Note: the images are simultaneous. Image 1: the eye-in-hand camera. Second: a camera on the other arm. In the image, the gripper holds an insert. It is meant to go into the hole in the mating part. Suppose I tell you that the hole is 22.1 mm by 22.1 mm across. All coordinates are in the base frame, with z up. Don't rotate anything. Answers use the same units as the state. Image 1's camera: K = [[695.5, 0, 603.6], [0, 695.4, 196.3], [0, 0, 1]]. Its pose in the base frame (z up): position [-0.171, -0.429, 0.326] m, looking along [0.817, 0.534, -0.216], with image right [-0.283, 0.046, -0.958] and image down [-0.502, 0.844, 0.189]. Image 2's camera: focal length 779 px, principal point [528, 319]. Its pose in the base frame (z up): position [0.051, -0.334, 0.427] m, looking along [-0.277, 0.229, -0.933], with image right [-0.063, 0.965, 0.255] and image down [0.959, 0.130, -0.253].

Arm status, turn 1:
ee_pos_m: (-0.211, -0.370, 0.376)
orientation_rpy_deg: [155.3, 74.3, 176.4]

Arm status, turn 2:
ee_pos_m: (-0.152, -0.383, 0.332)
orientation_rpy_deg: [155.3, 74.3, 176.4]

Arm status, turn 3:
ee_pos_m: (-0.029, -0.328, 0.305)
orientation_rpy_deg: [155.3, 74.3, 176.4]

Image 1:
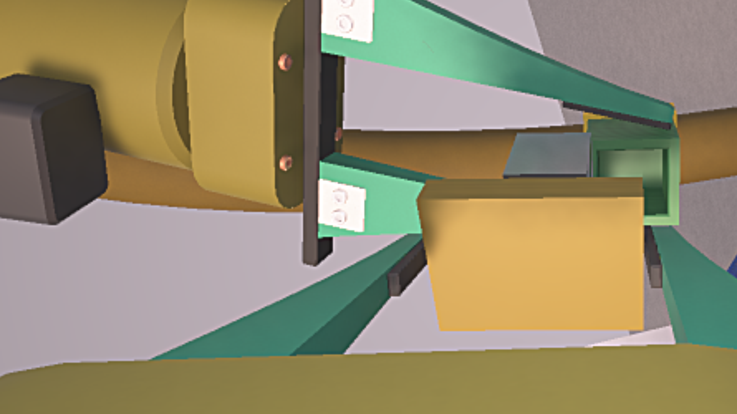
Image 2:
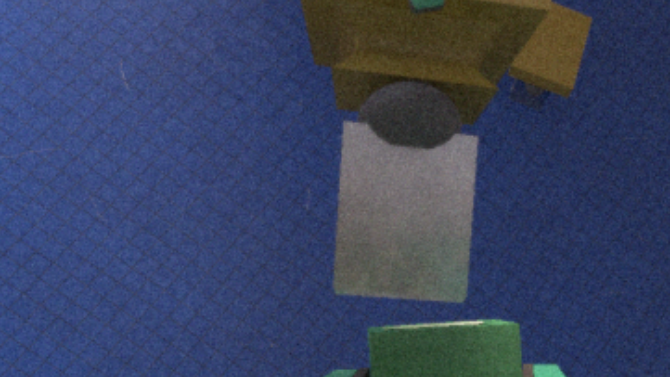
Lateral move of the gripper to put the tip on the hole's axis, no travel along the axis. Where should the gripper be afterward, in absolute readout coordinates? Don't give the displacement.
(-0.037, -0.319, 0.283)
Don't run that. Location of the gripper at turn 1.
(-0.211, -0.370, 0.376)
